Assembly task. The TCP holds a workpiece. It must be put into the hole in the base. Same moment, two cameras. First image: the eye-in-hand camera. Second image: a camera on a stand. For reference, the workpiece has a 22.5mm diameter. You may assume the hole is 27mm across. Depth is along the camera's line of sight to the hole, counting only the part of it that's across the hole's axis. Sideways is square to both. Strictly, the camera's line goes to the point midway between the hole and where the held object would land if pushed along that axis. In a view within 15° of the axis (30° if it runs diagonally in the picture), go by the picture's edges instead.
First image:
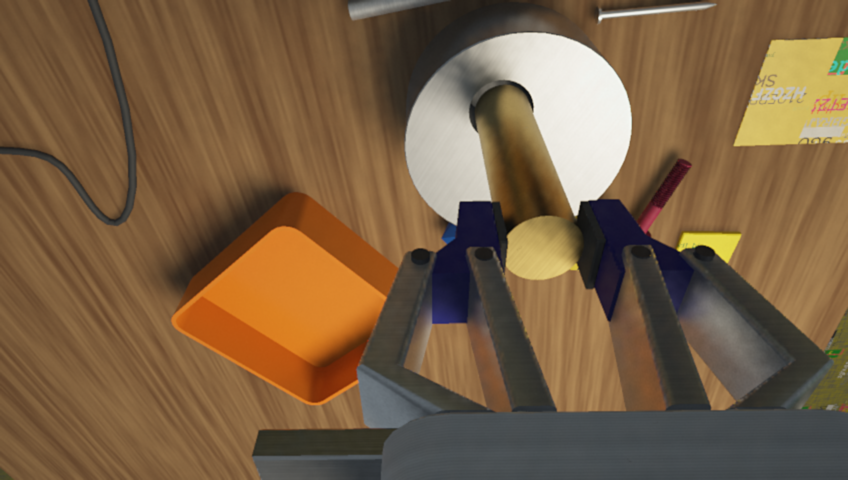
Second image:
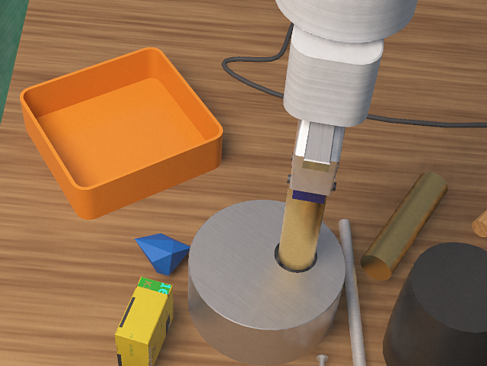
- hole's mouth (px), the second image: [295, 254]
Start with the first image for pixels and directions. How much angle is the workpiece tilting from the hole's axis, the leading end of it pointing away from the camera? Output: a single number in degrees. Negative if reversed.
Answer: 0
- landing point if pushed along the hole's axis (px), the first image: [501, 110]
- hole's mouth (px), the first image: [501, 111]
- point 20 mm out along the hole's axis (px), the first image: [507, 133]
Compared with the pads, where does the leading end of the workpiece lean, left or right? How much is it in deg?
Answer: 0 degrees
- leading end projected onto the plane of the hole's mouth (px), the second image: [296, 255]
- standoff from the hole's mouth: 0.2 mm
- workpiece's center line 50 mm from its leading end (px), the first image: [520, 173]
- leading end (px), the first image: [502, 111]
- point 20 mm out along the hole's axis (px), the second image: [299, 235]
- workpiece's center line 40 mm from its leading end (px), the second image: [303, 215]
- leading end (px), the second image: [296, 254]
